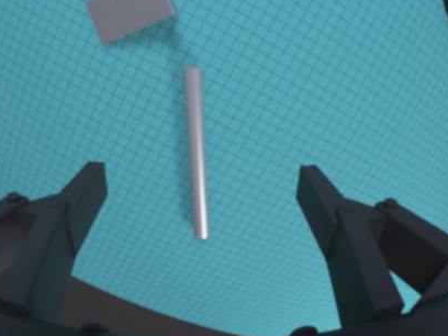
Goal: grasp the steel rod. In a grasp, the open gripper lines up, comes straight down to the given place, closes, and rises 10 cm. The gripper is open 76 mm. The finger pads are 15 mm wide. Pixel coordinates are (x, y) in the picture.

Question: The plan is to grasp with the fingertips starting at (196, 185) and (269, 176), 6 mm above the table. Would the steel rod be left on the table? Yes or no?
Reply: Yes
